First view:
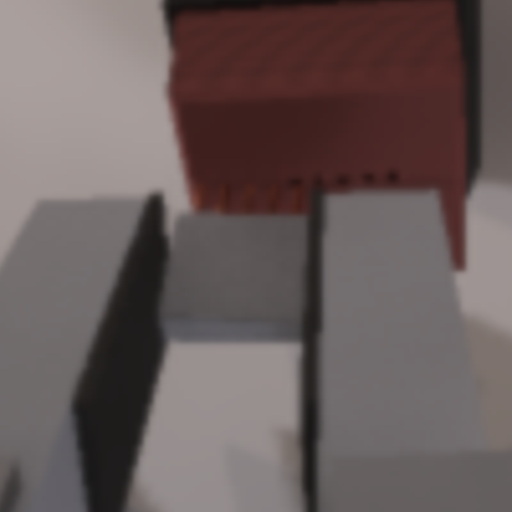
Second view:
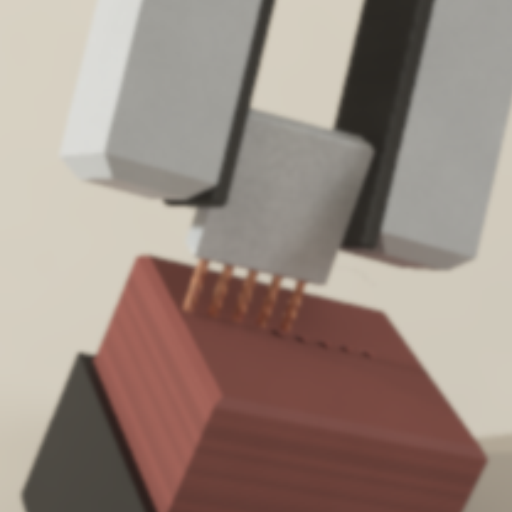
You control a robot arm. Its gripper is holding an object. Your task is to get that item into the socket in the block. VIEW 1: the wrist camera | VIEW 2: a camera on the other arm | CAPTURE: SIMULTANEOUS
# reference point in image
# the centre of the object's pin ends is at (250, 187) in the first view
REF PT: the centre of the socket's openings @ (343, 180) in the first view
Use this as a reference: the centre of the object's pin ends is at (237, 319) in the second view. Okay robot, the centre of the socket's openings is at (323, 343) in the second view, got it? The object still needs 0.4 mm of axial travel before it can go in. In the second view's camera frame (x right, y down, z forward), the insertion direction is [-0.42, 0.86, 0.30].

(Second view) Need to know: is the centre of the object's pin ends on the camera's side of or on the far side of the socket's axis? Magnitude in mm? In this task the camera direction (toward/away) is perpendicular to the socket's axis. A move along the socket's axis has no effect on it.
camera's side, 4.3 mm
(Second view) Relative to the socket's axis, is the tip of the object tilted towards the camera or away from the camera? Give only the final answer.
towards
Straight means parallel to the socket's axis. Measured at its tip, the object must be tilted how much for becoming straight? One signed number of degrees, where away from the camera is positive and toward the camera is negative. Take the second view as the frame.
+4°
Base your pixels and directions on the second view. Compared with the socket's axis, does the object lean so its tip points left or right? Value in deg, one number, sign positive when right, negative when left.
4
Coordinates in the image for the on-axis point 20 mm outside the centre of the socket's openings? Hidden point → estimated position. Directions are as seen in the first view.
(348, 333)
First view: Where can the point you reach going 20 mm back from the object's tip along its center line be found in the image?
(233, 329)
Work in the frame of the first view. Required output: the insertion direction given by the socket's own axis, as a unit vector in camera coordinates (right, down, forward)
[-0.03, -0.61, 0.79]
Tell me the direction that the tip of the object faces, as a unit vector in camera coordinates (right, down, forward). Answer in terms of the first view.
[0.01, -0.54, 0.84]
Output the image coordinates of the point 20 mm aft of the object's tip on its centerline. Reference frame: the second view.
(302, 129)
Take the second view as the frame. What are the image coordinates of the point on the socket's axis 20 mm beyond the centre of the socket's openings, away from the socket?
(402, 168)
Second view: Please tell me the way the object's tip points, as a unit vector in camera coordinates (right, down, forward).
[-0.35, 0.90, 0.25]
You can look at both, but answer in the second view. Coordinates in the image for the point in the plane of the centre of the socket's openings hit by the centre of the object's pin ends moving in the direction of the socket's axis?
(235, 323)
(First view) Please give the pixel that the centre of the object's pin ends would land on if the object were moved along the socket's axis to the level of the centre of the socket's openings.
(250, 185)
